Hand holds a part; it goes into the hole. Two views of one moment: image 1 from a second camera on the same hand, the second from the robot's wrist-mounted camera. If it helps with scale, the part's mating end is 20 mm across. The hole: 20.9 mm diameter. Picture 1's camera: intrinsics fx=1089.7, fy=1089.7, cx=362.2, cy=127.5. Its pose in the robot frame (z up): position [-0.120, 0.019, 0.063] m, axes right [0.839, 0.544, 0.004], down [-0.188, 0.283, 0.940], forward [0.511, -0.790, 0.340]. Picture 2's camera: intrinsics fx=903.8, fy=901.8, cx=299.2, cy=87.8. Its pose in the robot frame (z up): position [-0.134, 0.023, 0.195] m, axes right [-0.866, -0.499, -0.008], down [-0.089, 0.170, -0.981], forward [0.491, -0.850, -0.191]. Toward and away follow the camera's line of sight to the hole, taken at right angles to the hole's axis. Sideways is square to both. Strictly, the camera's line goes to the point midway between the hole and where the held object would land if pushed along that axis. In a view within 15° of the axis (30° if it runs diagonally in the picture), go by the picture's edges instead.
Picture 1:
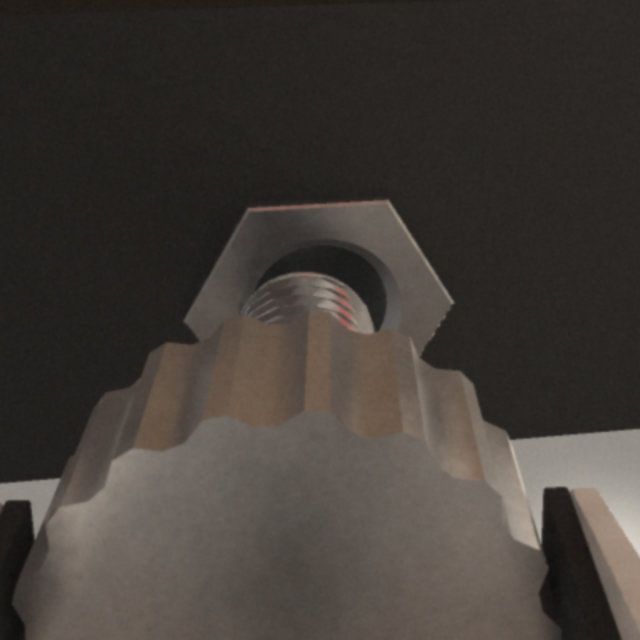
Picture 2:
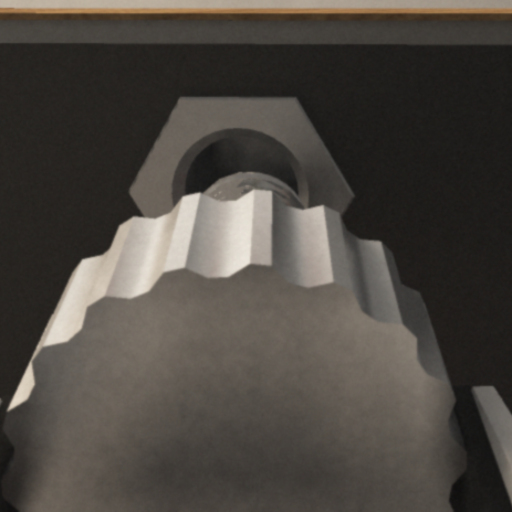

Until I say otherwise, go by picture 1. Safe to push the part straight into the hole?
Not yet. Swing the part's back end 5 degrees right and 5 degrees to the far side, pivoting on its tip. Shift the part 3 mm right and 3 mm to the far side. Then guide it straight in.

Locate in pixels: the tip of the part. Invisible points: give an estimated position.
[304, 332]

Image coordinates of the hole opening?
[321, 313]

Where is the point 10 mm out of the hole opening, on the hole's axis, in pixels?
[327, 348]

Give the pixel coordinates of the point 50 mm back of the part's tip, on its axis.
[292, 559]

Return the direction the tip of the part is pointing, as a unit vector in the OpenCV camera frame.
[-0.03, -0.27, 0.96]

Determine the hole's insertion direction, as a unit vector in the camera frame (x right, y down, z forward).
[-0.13, -0.34, 0.93]

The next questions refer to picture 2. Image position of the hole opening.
[239, 195]

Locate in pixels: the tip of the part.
[250, 223]

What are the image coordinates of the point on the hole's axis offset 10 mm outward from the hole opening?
[231, 213]

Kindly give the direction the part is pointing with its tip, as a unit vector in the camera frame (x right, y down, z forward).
[-0.03, -0.27, 0.96]

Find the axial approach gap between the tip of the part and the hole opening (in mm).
9 mm

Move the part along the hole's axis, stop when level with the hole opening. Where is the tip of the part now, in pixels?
[257, 206]

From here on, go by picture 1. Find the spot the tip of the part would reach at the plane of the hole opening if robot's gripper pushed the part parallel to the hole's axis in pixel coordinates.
[299, 301]

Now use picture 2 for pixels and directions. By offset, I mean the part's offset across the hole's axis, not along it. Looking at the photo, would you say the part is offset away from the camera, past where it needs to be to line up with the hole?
Yes

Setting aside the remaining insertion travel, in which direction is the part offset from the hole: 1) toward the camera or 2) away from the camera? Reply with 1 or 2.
2
